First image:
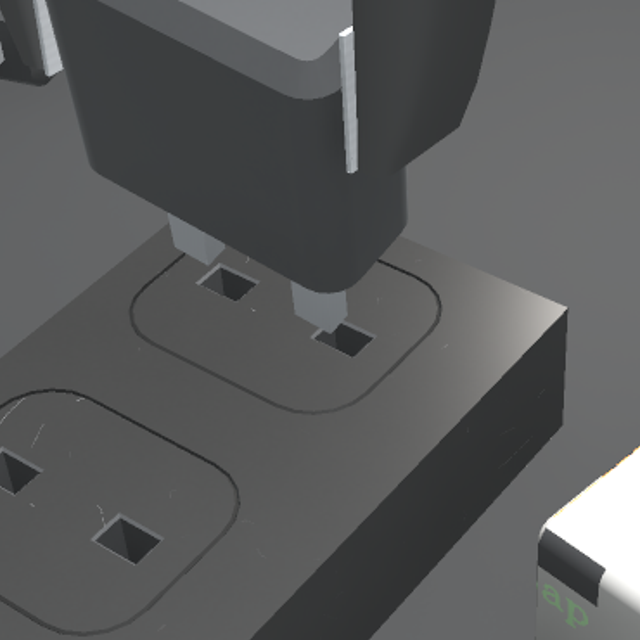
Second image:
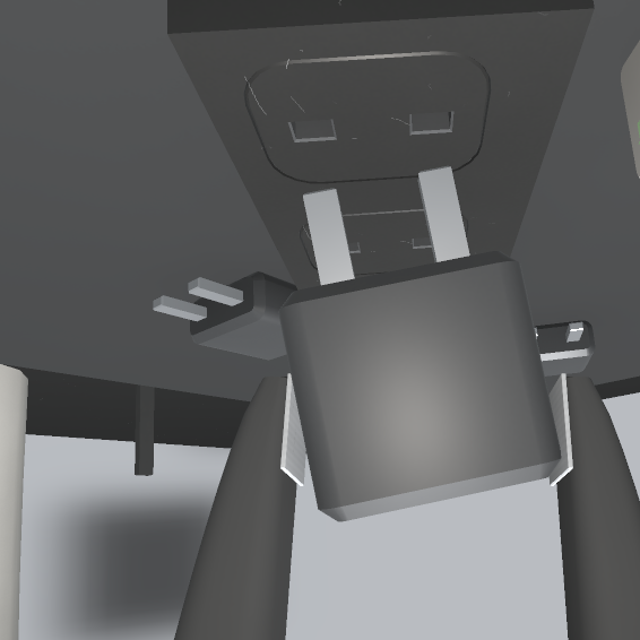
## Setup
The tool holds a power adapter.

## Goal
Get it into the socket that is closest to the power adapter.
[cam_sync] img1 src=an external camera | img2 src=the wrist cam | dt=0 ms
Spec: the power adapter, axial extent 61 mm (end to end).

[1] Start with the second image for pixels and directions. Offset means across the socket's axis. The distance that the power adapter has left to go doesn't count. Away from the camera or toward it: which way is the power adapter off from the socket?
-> away
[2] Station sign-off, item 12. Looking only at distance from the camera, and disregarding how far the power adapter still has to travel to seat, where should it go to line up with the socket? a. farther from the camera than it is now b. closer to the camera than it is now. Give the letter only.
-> b
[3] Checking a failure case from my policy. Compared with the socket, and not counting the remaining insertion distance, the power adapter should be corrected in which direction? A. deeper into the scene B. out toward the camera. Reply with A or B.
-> B
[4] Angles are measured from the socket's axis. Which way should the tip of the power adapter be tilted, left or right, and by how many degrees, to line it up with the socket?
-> Right, 7 degrees
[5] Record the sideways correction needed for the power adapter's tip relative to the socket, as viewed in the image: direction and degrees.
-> Right, 7°
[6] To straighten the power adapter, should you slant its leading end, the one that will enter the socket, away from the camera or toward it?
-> away
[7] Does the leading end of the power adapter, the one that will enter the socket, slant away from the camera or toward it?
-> toward
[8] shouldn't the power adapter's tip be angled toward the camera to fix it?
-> no
